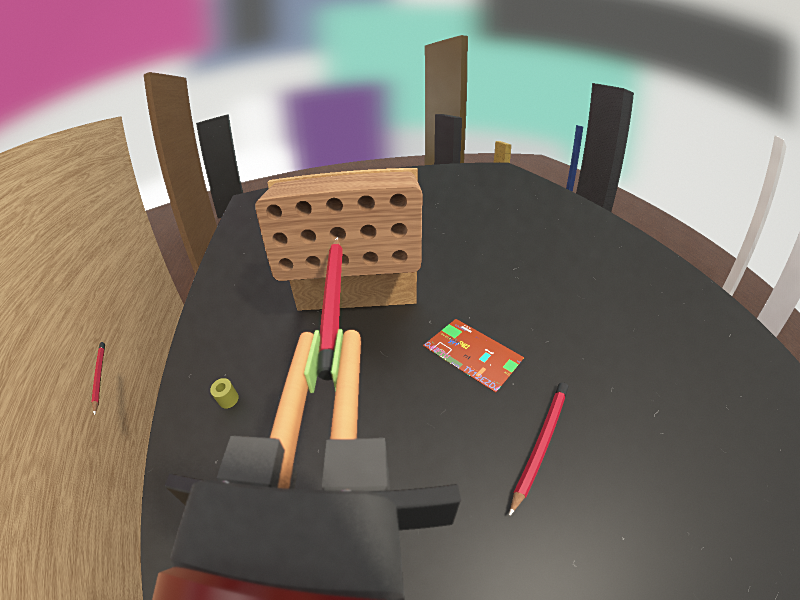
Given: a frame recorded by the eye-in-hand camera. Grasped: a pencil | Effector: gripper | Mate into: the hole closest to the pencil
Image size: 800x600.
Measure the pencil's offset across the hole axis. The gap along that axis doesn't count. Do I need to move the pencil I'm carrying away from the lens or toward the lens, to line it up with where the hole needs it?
I need to move it away from the lens.
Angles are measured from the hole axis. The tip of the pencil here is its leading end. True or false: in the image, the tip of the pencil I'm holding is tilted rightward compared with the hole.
False
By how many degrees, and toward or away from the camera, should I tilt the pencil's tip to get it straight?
1.5 degrees, away from the camera.
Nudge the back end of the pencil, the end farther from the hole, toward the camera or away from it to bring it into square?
Toward the camera
